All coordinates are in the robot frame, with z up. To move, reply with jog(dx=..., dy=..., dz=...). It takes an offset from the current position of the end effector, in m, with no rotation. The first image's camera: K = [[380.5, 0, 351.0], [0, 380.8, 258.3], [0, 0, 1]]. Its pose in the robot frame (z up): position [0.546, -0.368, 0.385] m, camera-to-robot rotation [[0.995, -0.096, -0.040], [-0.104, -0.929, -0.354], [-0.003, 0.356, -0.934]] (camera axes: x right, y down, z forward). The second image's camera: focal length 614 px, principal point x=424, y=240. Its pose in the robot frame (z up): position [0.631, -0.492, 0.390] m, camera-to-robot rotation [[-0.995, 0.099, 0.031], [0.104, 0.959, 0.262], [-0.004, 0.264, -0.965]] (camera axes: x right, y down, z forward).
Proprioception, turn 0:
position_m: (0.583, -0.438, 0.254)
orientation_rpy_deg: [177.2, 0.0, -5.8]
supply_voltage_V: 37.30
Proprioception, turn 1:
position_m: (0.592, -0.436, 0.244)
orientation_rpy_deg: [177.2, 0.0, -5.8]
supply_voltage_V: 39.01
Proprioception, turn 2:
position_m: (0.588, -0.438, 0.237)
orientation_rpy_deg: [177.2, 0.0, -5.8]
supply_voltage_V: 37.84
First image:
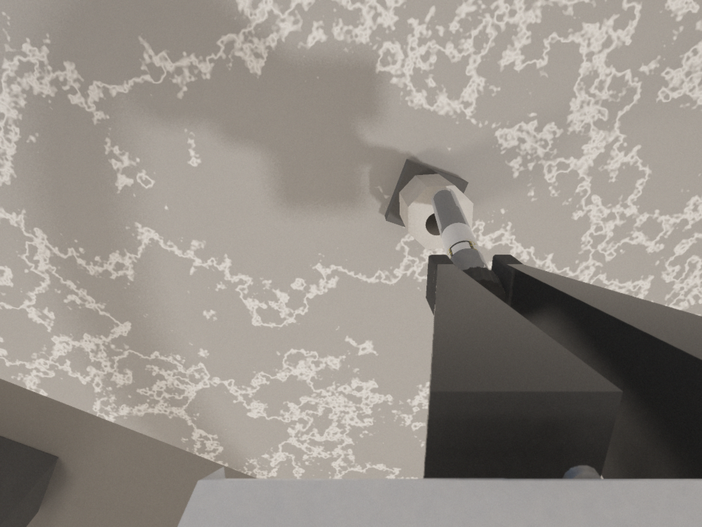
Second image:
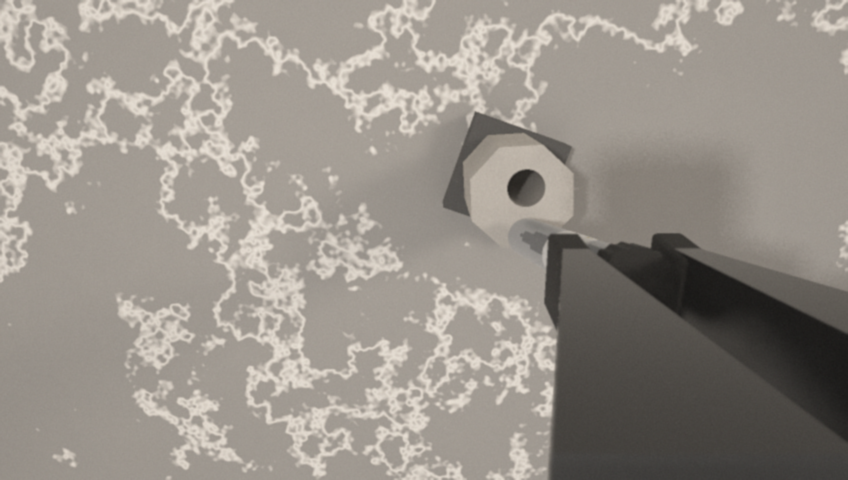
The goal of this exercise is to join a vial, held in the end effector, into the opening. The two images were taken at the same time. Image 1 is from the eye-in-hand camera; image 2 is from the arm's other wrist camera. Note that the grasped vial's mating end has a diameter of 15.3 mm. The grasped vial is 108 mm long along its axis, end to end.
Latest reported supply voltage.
37.84 V
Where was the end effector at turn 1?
(0.592, -0.436, 0.244)
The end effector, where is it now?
(0.588, -0.438, 0.237)
